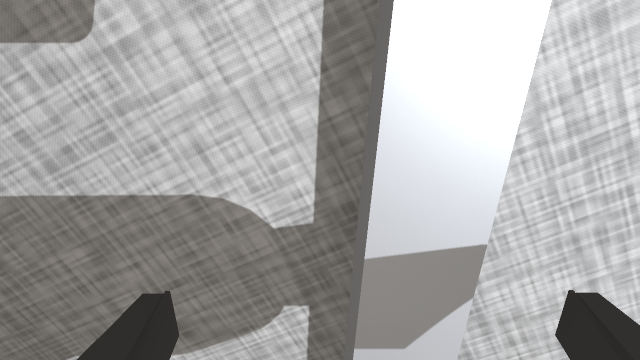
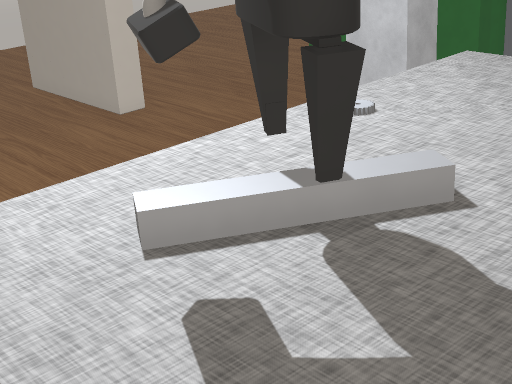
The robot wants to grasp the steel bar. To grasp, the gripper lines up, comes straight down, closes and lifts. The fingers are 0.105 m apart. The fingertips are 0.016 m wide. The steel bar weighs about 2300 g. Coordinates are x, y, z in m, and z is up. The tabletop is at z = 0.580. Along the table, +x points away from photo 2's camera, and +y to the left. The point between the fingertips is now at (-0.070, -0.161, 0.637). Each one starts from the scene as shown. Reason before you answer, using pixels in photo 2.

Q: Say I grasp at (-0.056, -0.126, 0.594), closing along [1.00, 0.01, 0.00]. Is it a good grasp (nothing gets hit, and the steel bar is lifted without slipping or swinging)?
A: Open fingertips: (254, 179) and (255, 233)
Their height above the table: 0.014 m
Way in: clear.
The fingers overlap it by 0.017 m from their tips.
Width at the pads: 0.043 m
Once gripped, the pads press on it about 10° from head-on.
Weight: about 2300 g
Center of mass: (296, 196), 0.033 m horizontally from the middle of where it's gripped
That's more twist than the pads can resist.
Answer: No

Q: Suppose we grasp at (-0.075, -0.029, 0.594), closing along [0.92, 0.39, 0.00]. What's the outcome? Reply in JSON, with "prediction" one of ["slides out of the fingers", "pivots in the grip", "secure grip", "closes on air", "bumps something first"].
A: Open fingertips: (110, 198) and (145, 249)
Their height above the table: 0.014 m
Way in: clear.
The fingers overlap it by 0.017 m from their tips.
They meet a corner or a slope.
That's too steep for friction to hold.
Answer: {"prediction": "slides out of the fingers"}
